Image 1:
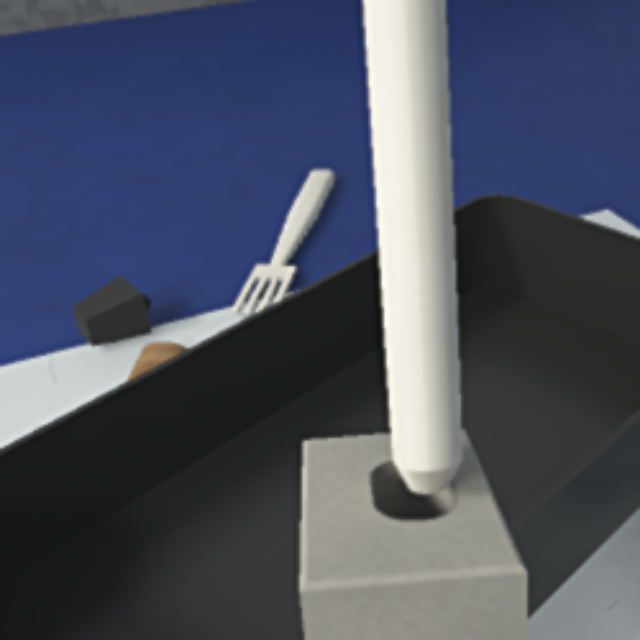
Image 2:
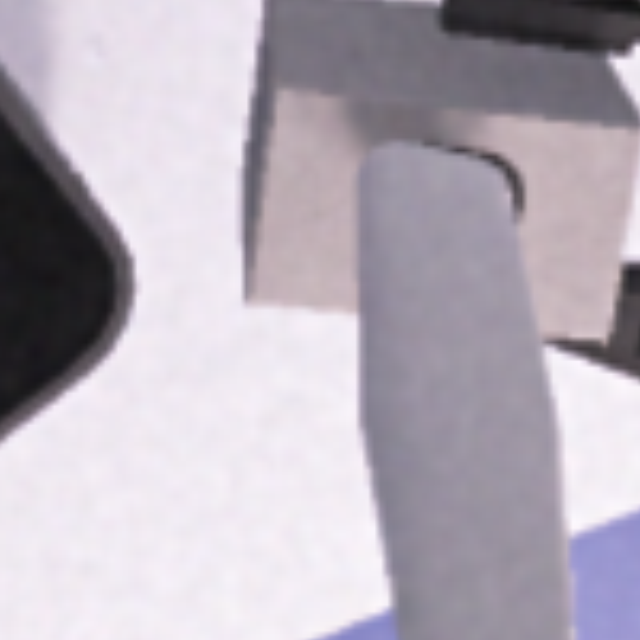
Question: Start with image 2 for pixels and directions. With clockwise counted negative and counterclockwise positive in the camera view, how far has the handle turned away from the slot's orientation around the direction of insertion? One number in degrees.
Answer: -5°
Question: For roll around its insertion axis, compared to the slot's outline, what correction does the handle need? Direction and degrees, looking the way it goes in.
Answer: Counterclockwise 5°
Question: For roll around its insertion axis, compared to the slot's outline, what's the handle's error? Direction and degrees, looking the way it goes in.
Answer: Clockwise 5°
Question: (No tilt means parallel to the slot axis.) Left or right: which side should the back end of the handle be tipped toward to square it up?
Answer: Right
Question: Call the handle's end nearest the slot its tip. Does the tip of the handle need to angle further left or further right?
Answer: Further left
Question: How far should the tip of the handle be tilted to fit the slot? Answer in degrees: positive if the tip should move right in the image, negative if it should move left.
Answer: -3°
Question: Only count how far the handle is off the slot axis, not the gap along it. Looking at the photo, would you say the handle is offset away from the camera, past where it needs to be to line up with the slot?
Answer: No
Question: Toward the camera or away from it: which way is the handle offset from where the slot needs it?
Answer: Toward
